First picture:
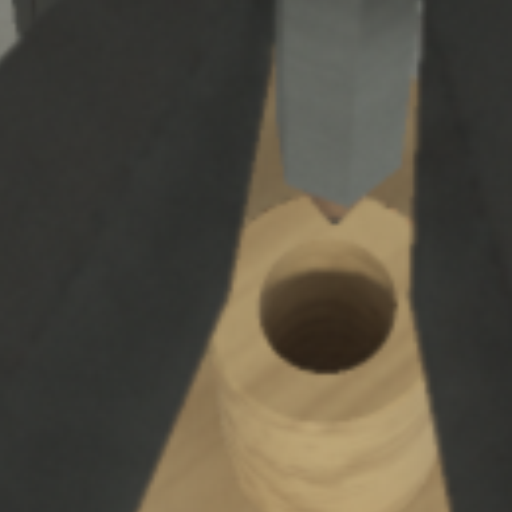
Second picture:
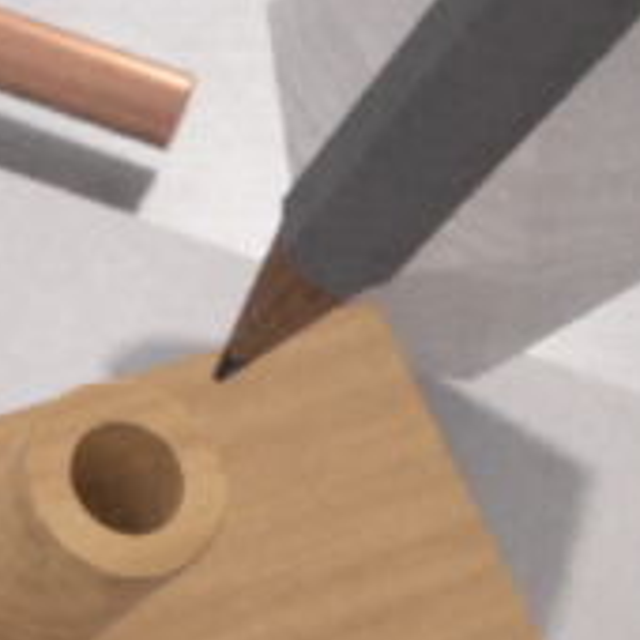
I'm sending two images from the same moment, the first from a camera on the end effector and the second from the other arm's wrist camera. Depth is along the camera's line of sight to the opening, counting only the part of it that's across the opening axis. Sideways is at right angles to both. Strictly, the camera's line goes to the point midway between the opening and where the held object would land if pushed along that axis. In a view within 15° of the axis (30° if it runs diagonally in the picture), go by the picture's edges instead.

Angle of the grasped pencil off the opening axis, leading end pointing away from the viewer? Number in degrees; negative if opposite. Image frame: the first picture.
4.0
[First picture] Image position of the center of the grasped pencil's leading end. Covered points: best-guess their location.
[334, 218]
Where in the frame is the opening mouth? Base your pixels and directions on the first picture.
[327, 305]
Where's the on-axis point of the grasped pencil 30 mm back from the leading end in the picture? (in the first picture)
[341, 75]
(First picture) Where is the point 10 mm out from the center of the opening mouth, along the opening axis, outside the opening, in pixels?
[325, 260]
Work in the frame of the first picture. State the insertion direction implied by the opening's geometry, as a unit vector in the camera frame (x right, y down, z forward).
[-0.05, 0.55, 0.84]
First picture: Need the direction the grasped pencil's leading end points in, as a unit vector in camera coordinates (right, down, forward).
[-0.07, 0.49, 0.87]
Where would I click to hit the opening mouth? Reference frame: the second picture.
[127, 478]
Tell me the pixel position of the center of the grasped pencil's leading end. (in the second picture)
[217, 377]
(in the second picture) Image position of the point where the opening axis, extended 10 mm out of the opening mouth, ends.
[176, 429]
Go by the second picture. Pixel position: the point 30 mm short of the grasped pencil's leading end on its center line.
[453, 102]
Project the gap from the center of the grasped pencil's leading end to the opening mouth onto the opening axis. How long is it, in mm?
18.7 mm
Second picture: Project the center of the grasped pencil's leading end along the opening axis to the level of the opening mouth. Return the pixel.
[119, 474]
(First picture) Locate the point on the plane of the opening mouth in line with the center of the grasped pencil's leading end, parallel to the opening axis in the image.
[337, 305]
